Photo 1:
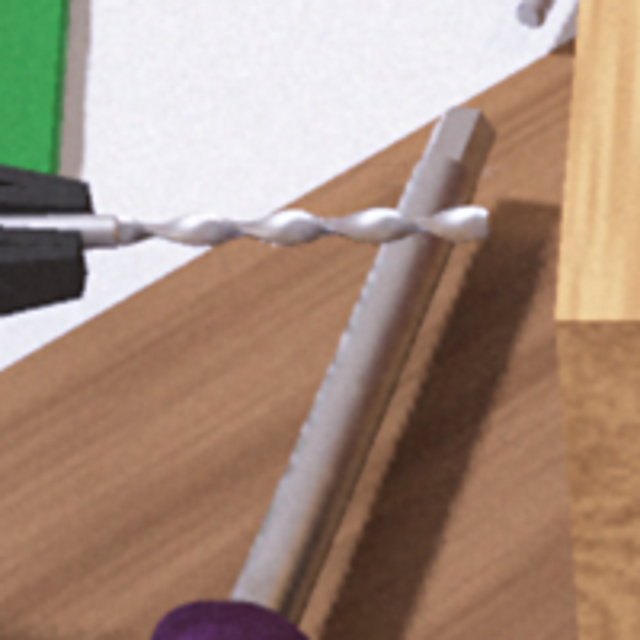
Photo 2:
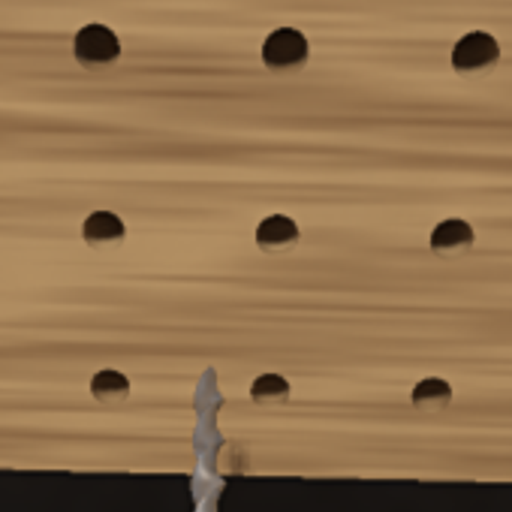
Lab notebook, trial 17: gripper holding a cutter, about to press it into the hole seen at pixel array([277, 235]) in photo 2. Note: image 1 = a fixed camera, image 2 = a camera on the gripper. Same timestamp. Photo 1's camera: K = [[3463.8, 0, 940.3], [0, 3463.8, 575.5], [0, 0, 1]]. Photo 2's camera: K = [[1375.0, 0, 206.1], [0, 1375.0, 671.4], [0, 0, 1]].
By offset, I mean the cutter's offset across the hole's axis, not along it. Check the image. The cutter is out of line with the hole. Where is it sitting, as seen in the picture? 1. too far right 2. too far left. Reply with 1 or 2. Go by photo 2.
2

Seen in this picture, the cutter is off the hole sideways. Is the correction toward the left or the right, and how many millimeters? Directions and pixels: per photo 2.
Toward the right, 6 mm

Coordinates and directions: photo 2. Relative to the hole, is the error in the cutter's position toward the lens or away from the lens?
Away from the lens

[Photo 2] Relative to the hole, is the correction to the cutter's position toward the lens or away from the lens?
Toward the lens

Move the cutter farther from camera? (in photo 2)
No
